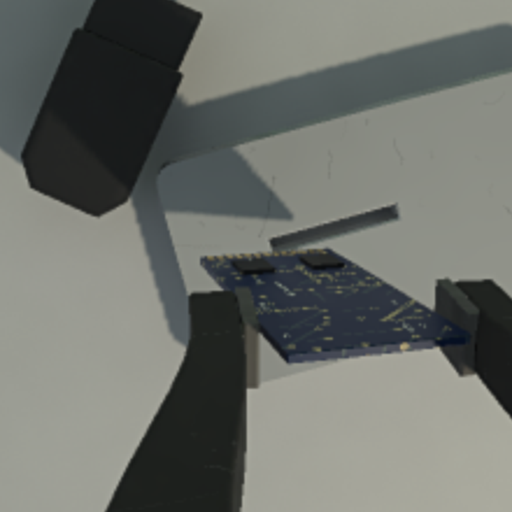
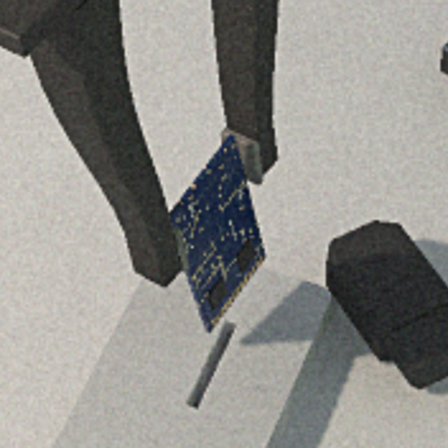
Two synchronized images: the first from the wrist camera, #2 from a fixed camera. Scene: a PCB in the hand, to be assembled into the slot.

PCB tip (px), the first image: x=265, y=255
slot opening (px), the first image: x=334, y=228
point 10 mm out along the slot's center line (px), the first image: x=342, y=236
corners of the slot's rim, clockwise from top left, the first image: x=268, y=239, x=395, y=204, x=398, y=218, x=272, y=253
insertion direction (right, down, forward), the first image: [0.03, -0.18, 0.98]
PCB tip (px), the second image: x=236, y=294
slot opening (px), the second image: x=212, y=362
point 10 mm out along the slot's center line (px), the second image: x=211, y=343
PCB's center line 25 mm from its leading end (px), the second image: x=223, y=253
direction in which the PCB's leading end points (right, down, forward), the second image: [0.19, 0.52, 0.84]
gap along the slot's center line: 12 mm
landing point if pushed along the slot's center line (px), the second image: x=237, y=316
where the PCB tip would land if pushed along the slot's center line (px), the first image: x=261, y=245
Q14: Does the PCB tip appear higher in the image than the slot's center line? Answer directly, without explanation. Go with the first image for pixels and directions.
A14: no
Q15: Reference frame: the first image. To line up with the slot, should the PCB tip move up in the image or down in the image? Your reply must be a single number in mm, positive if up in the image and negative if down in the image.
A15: 4
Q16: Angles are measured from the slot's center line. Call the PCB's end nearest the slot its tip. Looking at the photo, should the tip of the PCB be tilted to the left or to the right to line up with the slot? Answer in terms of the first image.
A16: To the right.
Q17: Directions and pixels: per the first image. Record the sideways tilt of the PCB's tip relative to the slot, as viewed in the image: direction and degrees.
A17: Left, 10°
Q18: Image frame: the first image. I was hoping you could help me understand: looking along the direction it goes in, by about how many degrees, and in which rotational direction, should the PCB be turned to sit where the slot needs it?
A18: 14° counterclockwise
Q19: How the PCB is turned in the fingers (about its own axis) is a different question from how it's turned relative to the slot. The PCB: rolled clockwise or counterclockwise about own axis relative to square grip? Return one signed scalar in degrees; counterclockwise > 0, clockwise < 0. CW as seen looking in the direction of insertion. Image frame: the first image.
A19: 0
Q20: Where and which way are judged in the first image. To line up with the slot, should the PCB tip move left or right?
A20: right
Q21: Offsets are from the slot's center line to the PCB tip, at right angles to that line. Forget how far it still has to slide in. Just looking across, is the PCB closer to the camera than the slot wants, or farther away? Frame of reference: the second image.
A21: farther away
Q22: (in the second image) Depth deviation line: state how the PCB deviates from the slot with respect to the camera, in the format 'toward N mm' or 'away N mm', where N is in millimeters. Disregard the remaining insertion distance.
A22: away 15 mm
